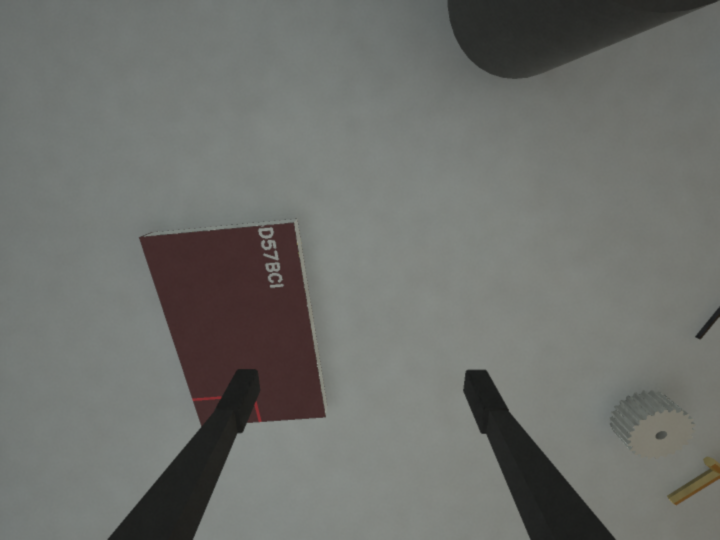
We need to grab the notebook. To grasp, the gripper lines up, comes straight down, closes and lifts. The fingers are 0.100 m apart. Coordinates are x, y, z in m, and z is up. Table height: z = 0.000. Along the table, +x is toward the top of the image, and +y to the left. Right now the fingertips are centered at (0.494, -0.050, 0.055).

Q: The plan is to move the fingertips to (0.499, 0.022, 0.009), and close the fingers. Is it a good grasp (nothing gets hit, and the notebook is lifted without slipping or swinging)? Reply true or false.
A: true
